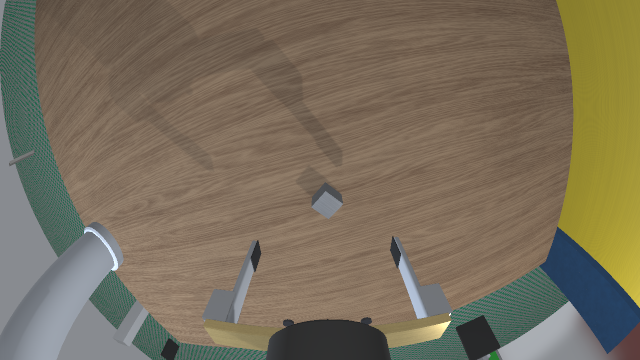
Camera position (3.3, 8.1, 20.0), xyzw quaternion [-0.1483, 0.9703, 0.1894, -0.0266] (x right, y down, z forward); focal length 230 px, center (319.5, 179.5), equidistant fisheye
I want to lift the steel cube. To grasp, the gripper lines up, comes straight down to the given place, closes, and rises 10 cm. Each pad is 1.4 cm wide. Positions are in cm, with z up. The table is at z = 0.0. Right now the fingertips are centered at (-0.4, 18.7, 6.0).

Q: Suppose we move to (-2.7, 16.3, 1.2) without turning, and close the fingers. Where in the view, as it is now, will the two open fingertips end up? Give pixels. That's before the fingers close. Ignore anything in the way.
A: (299, 202) and (408, 198)

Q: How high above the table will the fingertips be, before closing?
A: 1.2 cm

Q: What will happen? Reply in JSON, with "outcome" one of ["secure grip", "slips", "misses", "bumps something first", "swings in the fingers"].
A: {"outcome": "secure grip"}

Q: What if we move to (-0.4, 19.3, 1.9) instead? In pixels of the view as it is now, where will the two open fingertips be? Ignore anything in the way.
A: (268, 224) and (377, 221)

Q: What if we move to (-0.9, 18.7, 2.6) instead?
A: (272, 225) and (385, 222)

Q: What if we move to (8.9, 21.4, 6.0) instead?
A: (162, 235) and (267, 241)

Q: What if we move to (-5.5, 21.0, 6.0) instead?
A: (312, 280) and (425, 271)

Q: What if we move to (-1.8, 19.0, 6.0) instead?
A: (275, 253) and (403, 248)

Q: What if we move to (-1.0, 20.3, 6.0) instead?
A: (264, 262) and (388, 259)

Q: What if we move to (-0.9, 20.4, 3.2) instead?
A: (267, 243) and (379, 240)
